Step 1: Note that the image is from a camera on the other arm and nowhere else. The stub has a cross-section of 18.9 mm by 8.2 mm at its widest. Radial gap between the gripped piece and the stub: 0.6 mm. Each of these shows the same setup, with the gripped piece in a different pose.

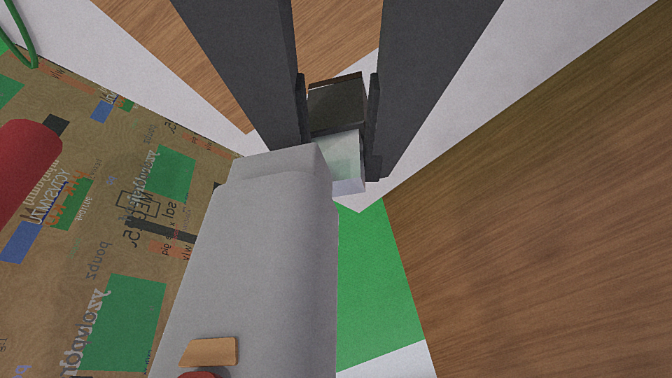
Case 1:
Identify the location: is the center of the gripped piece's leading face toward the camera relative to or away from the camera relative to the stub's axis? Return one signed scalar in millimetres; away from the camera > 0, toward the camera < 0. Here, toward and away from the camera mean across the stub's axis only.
-8

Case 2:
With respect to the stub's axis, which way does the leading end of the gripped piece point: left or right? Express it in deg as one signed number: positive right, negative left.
0

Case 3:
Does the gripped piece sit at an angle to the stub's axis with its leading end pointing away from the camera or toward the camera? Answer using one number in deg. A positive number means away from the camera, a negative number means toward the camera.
0

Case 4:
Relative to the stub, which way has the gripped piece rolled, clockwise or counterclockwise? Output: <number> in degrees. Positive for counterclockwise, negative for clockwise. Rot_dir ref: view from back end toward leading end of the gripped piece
1
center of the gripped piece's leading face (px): x=284, y=169
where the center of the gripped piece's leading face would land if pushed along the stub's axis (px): x=284, y=167

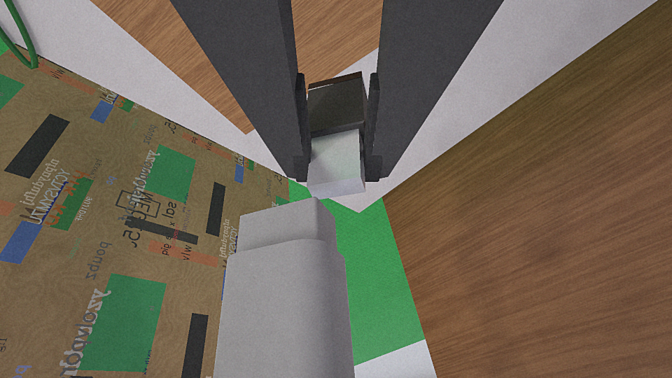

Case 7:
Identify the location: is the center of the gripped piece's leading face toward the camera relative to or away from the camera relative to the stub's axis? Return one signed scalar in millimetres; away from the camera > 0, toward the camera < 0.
6

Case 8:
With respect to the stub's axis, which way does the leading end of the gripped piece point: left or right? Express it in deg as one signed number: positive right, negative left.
-6

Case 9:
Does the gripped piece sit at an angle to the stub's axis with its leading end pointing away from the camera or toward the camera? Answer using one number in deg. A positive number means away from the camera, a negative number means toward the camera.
-7

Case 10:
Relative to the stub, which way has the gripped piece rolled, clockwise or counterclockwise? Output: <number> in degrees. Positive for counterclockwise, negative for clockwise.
5
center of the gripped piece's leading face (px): x=288, y=216
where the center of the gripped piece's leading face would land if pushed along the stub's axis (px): x=291, y=195
